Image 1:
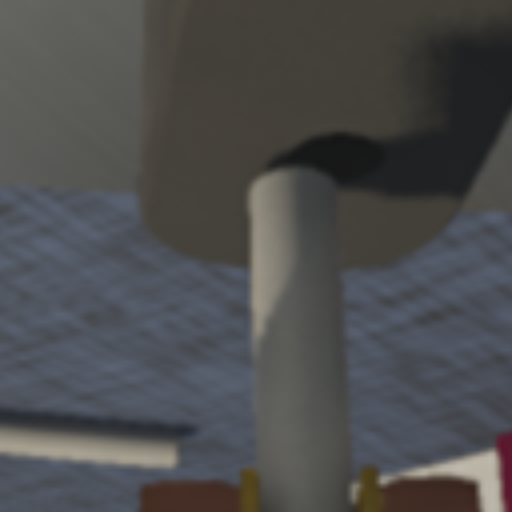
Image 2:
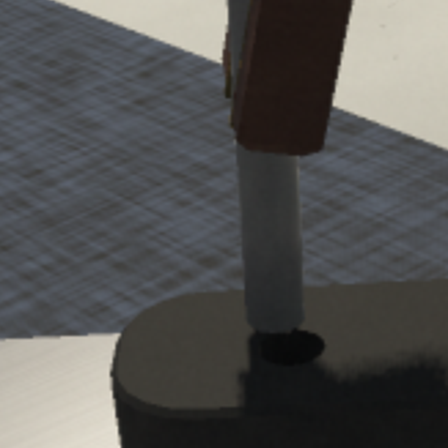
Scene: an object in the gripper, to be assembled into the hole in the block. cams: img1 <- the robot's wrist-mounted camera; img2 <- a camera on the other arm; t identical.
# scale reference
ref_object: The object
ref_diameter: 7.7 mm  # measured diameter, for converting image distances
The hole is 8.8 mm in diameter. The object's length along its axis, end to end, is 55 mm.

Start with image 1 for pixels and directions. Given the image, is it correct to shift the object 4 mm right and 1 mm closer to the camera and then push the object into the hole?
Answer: Not yet. Tilt the object's tail end 2.1° farther from the camera, pivoting on its tip. Then make that move, and push it straight in.
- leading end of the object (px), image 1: (293, 179)
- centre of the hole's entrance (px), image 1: (336, 158)
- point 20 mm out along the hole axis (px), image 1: (348, 364)
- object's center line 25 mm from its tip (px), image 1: (303, 438)
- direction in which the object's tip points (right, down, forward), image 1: [0.00, -0.73, 0.68]
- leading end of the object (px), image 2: (275, 326)
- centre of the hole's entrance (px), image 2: (291, 347)
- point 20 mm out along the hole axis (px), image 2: (279, 212)
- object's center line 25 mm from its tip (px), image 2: (267, 156)
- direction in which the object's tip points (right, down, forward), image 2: [0.08, 0.86, 0.50]
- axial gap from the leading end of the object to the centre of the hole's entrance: 1 mm
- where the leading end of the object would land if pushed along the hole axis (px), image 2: (276, 333)
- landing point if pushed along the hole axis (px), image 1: (292, 167)
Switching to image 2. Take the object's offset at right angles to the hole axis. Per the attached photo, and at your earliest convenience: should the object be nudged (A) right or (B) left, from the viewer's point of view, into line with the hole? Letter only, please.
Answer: A
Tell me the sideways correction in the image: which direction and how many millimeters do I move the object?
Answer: Right, 2 mm
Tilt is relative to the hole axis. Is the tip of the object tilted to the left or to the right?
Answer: The tip is tilted to the left.
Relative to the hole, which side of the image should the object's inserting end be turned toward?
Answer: Right
